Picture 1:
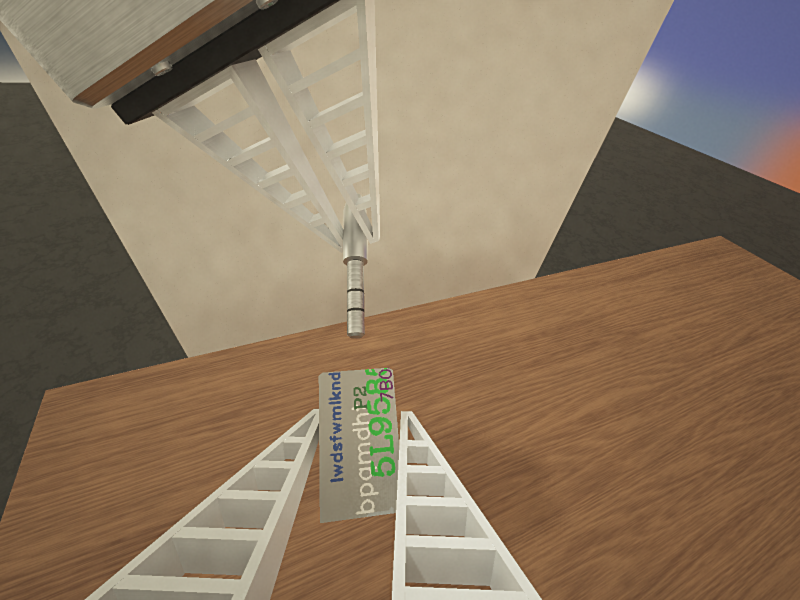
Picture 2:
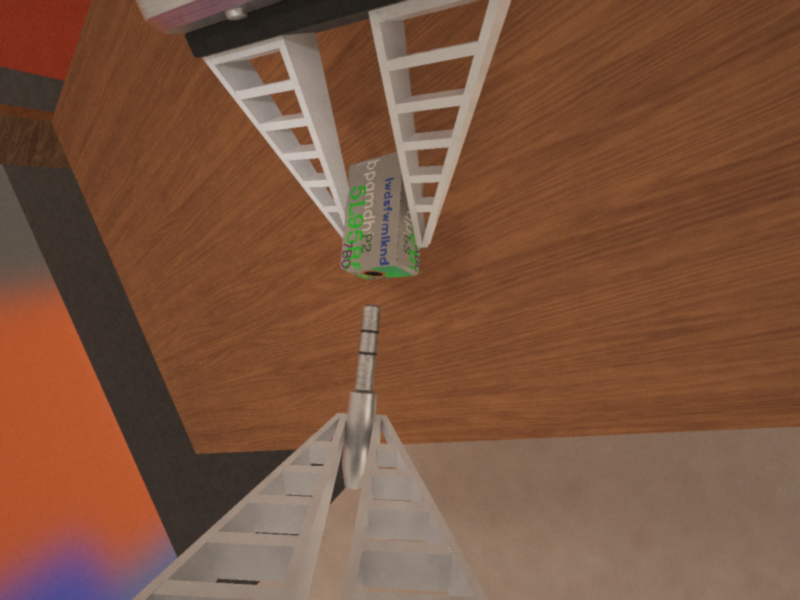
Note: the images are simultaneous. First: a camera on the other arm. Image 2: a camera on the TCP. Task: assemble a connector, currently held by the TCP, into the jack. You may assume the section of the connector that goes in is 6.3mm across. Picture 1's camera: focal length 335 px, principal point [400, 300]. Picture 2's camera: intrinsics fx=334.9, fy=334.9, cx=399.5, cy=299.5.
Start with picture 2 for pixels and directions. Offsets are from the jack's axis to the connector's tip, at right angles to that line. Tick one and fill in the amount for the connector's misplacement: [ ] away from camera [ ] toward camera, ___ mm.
Toward camera, 3 mm

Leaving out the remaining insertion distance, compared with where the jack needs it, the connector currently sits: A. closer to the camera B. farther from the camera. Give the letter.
A

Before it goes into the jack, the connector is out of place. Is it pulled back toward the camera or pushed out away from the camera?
Pulled back

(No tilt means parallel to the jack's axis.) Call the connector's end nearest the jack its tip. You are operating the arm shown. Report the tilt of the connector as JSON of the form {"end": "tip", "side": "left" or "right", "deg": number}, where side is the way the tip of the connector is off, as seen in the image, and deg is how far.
{"end": "tip", "side": "right", "deg": 2}

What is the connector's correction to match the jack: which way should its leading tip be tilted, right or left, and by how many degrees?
Left, 2 degrees

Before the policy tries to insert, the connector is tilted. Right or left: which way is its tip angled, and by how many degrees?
Right, 2 degrees
